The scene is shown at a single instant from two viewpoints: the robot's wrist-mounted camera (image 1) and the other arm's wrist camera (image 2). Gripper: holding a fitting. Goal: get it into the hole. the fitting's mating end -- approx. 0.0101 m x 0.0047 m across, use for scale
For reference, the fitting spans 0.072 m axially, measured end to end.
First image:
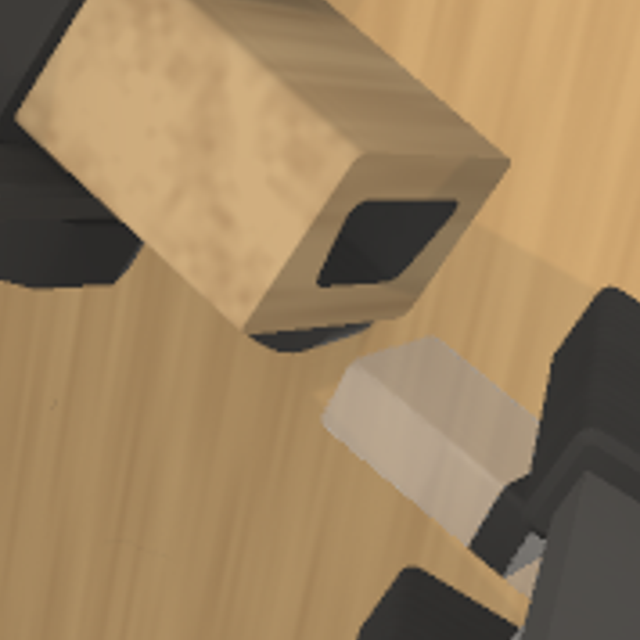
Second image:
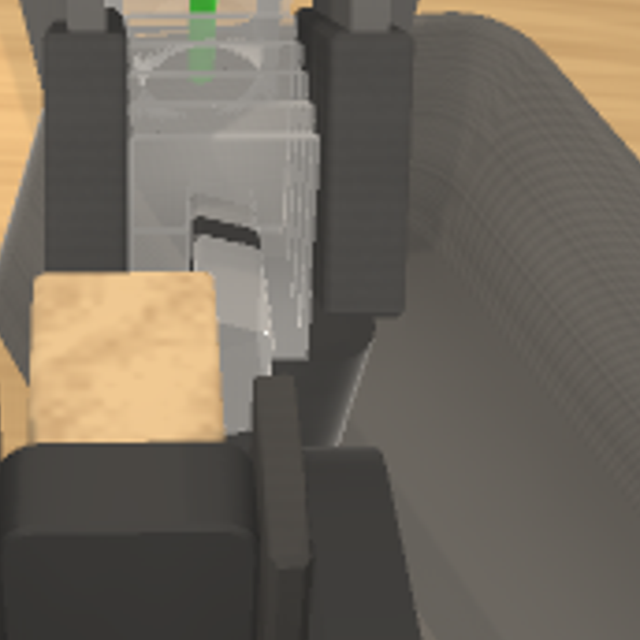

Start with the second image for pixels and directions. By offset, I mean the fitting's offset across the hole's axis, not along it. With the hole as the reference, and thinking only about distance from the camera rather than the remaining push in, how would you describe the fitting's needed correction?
Closer to the camera
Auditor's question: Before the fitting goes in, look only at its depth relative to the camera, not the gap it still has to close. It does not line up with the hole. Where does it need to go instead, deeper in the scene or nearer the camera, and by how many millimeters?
Nearer the camera, 3.2 mm
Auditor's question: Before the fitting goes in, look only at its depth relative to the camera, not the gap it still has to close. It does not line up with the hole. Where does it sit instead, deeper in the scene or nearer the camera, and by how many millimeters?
Deeper in the scene, 3.2 mm
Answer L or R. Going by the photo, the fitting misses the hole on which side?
R
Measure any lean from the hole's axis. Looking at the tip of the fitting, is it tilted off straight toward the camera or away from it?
Toward
